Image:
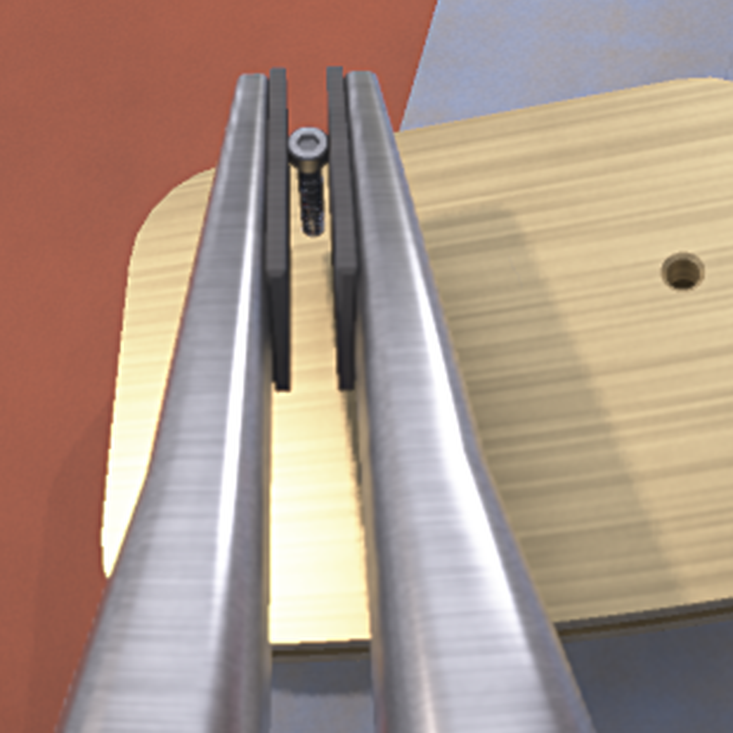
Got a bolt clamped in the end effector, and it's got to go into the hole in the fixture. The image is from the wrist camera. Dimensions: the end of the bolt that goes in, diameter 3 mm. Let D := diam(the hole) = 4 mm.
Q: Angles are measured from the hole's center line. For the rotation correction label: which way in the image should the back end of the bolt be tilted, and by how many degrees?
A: Left, 15.7°
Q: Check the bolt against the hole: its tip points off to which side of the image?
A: Left
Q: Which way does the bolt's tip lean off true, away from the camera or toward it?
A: Away
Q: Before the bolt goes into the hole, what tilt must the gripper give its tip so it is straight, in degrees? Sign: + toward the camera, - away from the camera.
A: +3.2°
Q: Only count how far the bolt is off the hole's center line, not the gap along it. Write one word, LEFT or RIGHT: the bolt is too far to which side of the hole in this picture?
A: LEFT
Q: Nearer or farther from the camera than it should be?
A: farther
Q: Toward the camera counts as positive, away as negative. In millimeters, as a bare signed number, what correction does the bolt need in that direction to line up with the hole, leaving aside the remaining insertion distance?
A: 19
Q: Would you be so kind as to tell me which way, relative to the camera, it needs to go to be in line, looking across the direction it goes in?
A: Toward the camera
